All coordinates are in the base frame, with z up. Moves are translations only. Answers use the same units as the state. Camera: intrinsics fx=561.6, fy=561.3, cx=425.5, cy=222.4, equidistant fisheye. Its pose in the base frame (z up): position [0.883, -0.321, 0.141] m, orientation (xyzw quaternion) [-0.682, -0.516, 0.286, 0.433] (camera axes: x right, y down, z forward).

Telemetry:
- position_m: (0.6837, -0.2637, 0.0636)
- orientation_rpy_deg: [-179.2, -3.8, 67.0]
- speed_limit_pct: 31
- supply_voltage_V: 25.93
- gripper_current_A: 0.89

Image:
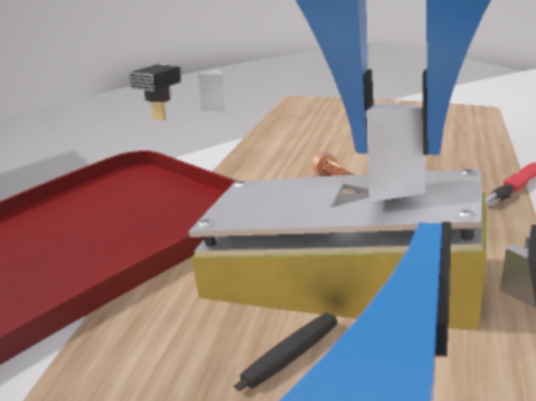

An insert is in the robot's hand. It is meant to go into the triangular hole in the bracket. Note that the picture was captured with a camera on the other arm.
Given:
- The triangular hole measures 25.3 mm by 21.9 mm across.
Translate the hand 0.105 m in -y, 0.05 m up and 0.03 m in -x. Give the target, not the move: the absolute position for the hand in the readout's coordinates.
(0.6537, -0.3687, 0.1136)
